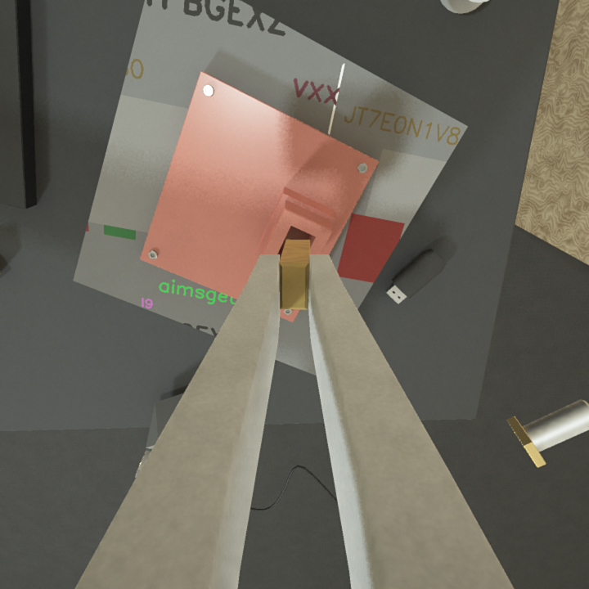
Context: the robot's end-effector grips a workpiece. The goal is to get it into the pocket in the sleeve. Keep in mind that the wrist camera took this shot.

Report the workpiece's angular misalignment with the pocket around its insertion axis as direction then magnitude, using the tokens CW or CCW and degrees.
CCW 25
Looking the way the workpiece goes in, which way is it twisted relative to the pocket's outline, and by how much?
Counterclockwise, 25°
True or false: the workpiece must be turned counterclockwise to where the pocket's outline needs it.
False
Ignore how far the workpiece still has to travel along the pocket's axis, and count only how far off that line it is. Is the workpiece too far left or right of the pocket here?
right
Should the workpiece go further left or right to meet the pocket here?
left
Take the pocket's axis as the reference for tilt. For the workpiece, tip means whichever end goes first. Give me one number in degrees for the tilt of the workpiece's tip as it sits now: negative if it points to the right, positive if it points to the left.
-3°
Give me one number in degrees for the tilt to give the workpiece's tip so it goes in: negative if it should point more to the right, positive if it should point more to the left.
+3°
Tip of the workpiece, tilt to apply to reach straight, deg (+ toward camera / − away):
5°
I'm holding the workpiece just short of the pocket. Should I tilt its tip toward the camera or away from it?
Toward the camera.
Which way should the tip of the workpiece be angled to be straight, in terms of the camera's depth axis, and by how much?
Toward the camera, 5°
